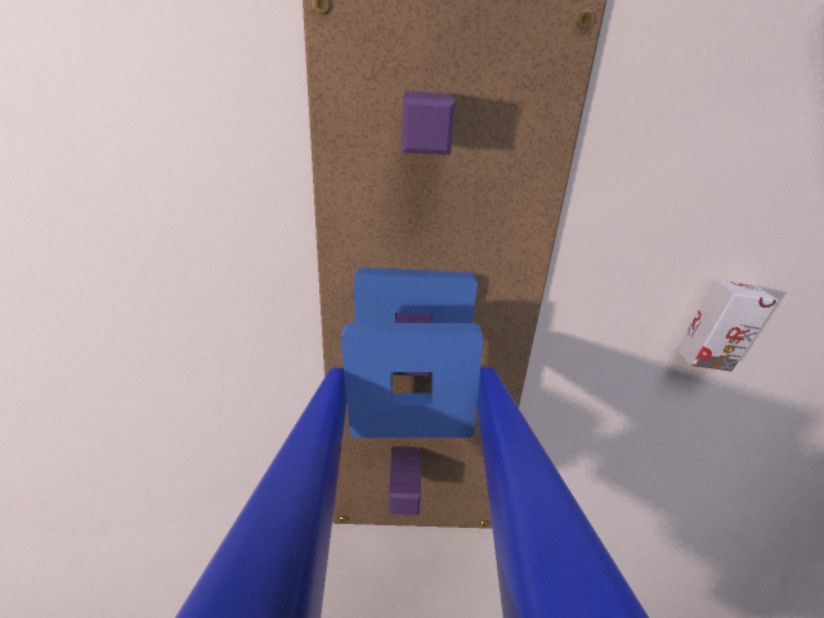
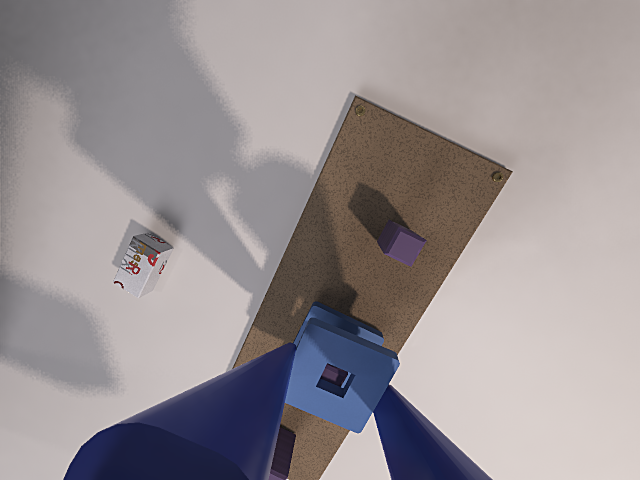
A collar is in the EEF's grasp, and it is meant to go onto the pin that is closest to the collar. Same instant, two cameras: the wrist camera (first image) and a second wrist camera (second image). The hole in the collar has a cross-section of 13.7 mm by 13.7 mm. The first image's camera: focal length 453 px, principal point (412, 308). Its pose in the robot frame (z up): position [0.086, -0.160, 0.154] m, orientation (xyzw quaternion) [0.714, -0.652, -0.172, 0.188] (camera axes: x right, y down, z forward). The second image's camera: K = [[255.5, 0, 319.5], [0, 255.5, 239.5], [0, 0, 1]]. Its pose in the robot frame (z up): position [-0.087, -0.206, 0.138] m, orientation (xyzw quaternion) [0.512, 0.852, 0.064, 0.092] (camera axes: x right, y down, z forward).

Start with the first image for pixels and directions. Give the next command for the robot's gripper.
Turn the collar 3° clockwise, as seen from its tail end. Move the collar 6.1 mm toward the camera. Then slide it straight on.
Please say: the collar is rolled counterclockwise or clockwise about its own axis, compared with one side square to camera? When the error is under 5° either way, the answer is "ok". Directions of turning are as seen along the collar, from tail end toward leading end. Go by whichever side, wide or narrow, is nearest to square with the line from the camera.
ok
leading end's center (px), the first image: (411, 377)
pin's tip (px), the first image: (413, 362)
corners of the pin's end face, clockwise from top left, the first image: (398, 349), (430, 350), (427, 375), (397, 374)
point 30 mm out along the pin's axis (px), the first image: (413, 427)
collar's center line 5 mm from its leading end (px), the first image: (411, 387)
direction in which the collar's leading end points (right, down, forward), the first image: [0.00, -0.49, 0.87]
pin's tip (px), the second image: (330, 380)
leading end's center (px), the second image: (335, 371)
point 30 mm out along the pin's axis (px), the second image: (325, 441)
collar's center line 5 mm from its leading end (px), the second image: (335, 379)
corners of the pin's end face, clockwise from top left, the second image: (324, 367), (344, 377), (335, 393), (315, 384)
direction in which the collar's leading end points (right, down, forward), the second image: [0.09, -0.21, 0.97]
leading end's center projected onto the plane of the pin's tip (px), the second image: (335, 371)
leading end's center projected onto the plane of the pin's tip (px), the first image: (412, 377)
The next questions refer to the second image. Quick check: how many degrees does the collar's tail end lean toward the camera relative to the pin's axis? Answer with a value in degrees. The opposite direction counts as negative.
0
